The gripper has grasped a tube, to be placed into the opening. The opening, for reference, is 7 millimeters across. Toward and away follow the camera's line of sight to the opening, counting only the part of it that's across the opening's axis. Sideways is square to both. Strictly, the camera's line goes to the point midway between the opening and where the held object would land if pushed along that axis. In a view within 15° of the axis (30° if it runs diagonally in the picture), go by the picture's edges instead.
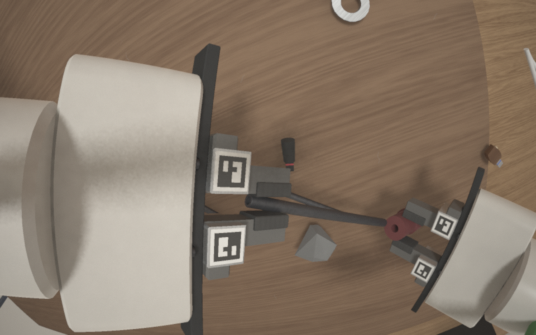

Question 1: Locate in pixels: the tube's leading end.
(383, 222)
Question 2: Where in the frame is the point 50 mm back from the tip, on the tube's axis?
(348, 217)
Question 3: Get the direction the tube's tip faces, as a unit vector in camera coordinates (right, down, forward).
[0.80, 0.23, 0.56]
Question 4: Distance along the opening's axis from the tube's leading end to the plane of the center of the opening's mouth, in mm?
1.2 mm
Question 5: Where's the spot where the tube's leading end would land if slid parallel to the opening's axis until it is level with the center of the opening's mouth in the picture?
(384, 222)
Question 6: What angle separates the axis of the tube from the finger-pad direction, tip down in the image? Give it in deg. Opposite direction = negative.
9
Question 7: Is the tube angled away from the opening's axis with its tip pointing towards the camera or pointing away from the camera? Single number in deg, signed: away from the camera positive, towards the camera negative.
10
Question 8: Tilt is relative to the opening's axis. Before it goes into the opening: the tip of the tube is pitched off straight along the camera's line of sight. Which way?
Away from the lens
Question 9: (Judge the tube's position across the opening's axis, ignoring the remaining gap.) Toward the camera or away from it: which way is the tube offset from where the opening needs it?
Away
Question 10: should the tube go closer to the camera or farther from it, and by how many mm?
closer to the camera, 6.7 mm
